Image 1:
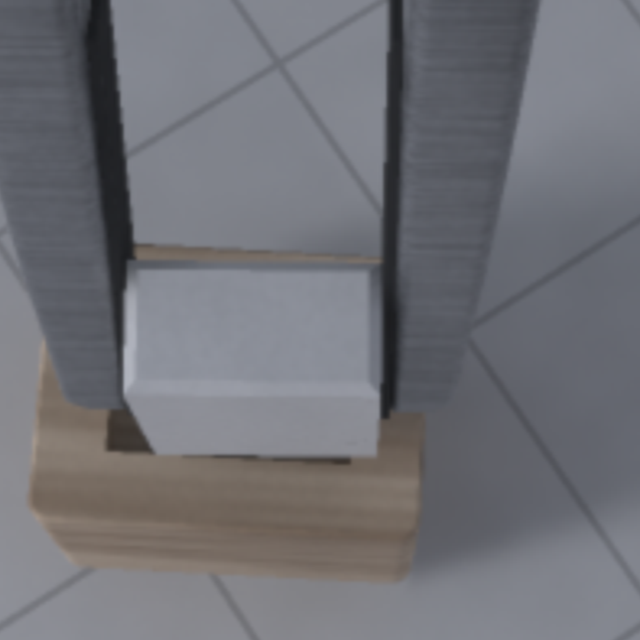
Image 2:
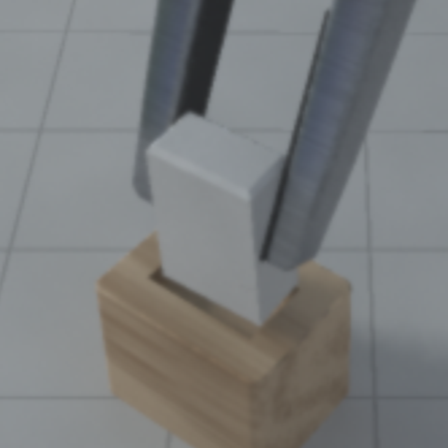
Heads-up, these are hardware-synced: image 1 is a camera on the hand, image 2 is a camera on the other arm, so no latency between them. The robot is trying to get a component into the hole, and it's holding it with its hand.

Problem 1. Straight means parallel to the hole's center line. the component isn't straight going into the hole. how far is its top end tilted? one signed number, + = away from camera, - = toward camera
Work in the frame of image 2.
-2°
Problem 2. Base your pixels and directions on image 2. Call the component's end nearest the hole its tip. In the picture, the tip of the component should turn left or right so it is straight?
left
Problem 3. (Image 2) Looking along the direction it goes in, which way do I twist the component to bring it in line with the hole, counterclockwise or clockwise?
Twist it 3° clockwise.
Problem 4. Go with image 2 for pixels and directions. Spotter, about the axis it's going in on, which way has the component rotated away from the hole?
Counterclockwise
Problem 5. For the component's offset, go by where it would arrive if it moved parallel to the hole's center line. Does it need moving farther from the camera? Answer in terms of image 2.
Yes.
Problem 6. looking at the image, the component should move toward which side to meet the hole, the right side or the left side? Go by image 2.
the left side
